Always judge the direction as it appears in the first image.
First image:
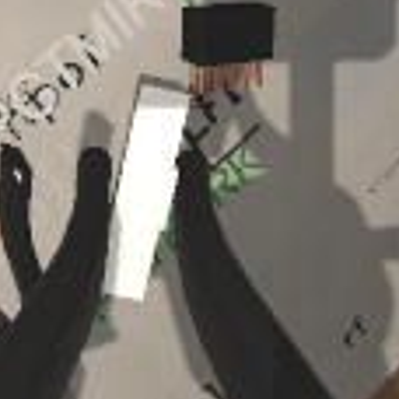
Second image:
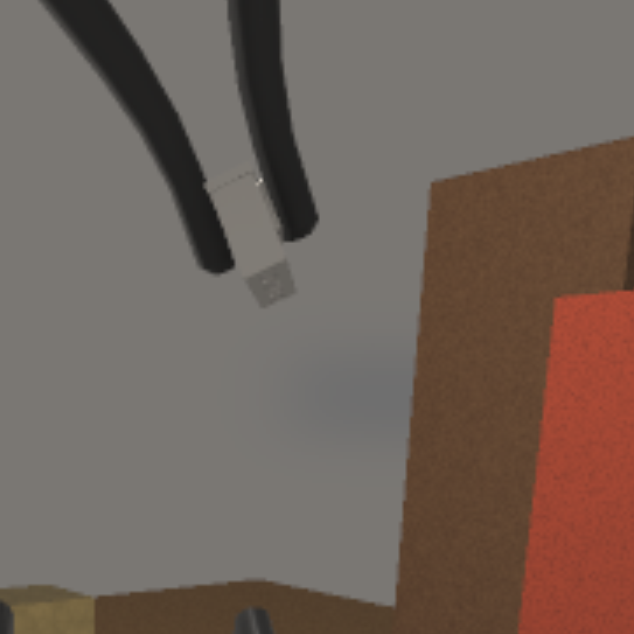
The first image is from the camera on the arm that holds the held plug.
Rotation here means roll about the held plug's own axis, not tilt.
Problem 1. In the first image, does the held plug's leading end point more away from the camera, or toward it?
Away

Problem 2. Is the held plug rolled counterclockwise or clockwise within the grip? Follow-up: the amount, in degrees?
Clockwise, 10.3 degrees

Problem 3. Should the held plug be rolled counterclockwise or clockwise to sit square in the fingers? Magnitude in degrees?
Counterclockwise, 10.3 degrees
